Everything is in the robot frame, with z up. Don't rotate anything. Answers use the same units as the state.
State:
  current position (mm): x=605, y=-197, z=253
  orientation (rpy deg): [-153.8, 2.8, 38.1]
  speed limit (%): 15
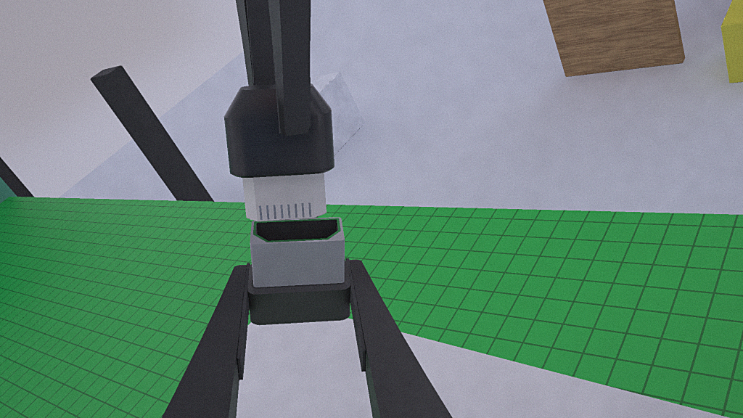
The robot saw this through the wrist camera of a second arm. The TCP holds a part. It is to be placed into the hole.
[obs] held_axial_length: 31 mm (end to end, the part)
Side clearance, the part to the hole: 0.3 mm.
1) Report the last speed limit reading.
15%
